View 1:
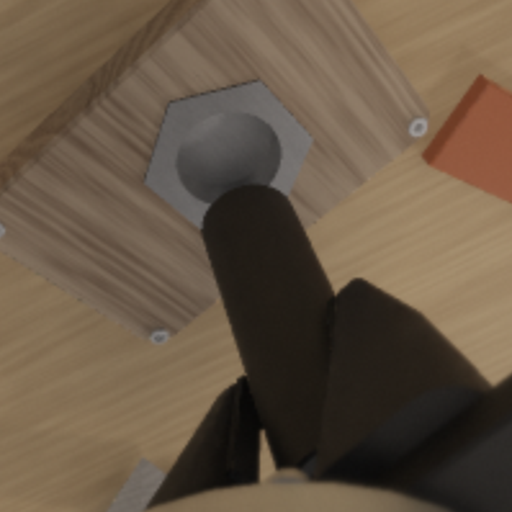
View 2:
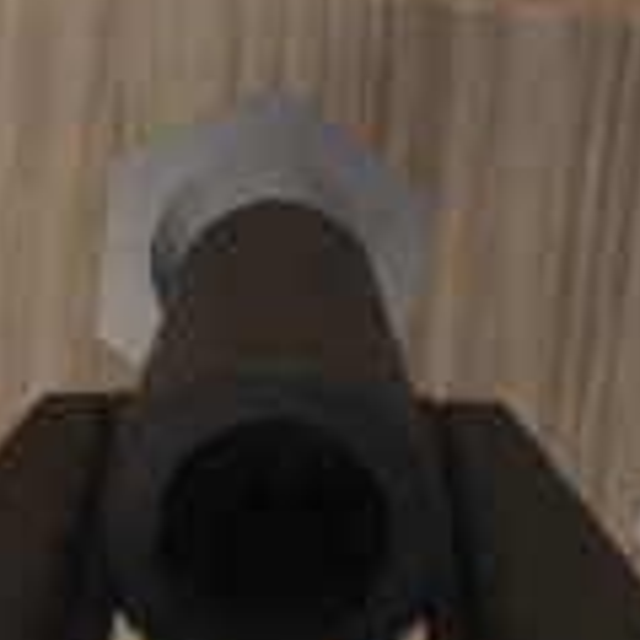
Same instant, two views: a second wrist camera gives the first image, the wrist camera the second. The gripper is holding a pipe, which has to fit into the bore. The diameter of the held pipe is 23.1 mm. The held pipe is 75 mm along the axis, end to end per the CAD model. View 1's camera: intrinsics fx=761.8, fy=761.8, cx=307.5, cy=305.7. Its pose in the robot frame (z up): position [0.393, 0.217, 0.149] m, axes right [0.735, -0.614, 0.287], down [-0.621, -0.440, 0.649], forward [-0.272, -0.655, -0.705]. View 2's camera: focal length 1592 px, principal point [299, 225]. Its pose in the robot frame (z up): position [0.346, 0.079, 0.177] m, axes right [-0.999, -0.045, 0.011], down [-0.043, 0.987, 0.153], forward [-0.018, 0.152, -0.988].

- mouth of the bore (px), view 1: [230, 160]
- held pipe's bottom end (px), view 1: [248, 225]
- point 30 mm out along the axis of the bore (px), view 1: [257, 226]
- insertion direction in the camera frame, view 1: [-0.29, -0.65, 0.70]
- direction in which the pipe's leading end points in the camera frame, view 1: [-0.28, -0.65, 0.71]
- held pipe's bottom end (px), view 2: [275, 301]
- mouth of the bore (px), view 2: [259, 264]
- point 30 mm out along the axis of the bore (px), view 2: [255, 312]
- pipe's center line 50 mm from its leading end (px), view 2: [274, 427]
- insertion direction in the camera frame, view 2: [-0.01, -0.15, 0.99]
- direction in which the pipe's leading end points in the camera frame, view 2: [-0.01, -0.16, 0.99]
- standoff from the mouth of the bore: 26.6 mm
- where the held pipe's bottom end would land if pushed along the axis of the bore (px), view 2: [276, 260]
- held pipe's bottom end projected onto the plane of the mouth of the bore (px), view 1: [225, 167]
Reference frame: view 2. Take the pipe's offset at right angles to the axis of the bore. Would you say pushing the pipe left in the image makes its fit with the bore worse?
No
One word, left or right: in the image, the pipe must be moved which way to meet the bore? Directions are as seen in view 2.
left
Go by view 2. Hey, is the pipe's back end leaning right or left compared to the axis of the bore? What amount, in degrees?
right, 0.1 degrees
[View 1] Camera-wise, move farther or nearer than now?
Nearer
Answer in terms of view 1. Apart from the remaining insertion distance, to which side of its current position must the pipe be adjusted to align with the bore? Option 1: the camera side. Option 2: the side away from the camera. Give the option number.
1
